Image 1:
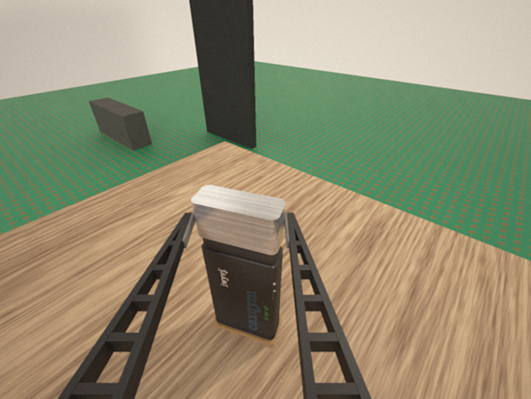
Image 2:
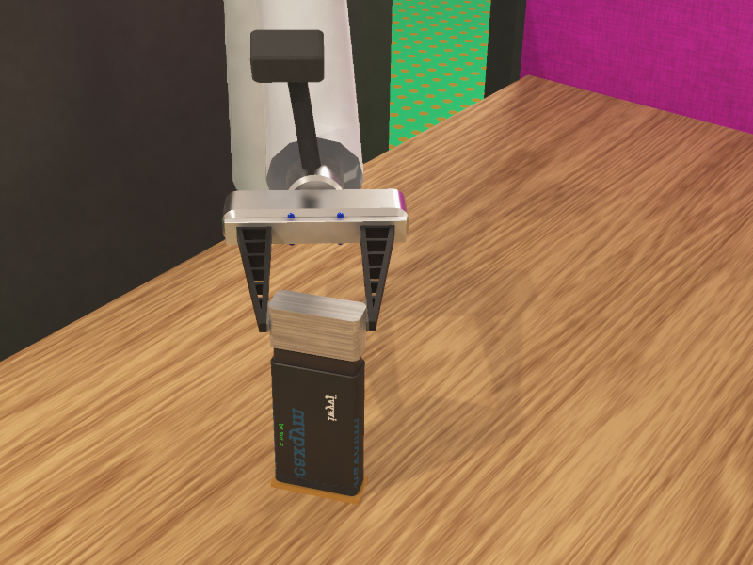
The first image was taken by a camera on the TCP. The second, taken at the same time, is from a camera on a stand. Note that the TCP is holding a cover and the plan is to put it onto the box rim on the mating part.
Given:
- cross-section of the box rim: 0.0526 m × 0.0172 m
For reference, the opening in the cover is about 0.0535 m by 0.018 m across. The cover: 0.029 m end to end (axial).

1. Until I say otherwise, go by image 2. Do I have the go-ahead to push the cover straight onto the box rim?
Yes. It's lined up and straight, so slide it straight on.

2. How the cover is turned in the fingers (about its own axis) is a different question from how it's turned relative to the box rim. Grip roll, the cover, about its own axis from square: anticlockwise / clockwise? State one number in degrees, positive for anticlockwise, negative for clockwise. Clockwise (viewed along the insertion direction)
-19
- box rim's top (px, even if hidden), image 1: (241, 237)
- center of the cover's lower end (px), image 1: (240, 235)
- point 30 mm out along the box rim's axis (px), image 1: (238, 201)
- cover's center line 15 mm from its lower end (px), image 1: (239, 218)
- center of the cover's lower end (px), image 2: (317, 345)
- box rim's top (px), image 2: (317, 347)
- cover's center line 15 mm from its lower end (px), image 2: (317, 324)
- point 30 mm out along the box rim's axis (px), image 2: (317, 306)
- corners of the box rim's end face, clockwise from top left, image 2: (281, 332), (363, 346), (355, 362), (271, 348)
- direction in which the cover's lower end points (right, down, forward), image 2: [-0.02, 0.86, 0.52]
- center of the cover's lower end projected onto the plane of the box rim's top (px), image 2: (317, 347)
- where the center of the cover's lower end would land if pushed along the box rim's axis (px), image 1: (240, 236)
